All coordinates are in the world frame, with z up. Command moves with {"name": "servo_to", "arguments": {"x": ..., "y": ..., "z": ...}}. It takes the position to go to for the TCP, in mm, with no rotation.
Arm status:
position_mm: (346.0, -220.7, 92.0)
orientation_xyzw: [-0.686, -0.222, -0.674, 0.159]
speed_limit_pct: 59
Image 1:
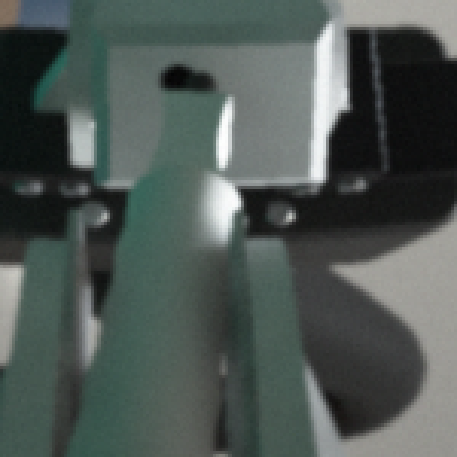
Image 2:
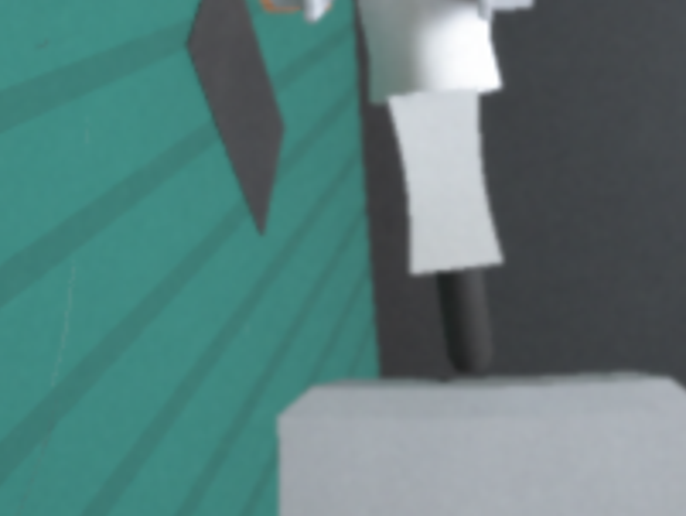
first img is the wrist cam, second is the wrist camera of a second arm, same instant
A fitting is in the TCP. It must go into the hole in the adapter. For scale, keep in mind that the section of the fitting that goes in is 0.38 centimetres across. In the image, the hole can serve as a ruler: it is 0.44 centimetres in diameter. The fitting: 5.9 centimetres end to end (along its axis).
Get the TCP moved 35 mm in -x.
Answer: {"name": "servo_to", "arguments": {"x": 311.0, "y": -220.7, "z": 92.0}}
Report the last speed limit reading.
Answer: 59%
